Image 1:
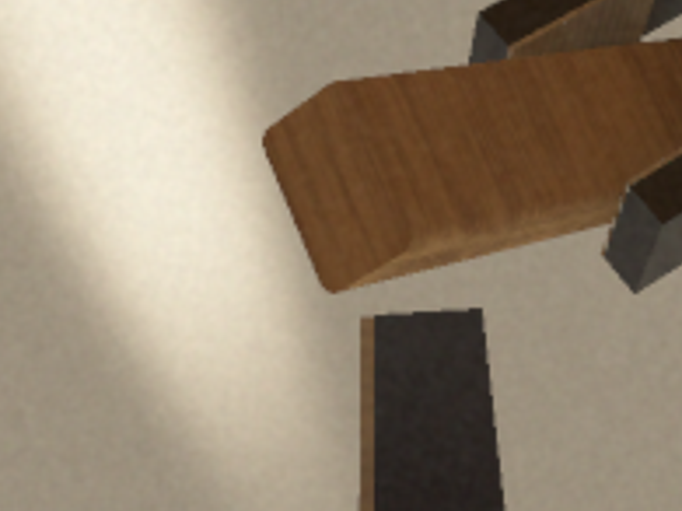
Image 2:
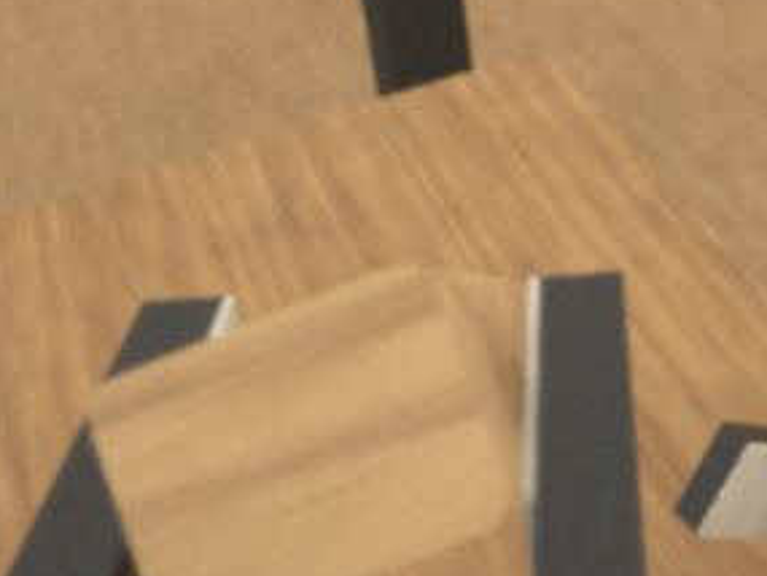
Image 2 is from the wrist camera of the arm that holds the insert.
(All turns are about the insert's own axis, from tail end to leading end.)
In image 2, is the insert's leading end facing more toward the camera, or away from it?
away
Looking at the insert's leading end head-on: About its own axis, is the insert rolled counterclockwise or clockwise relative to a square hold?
clockwise
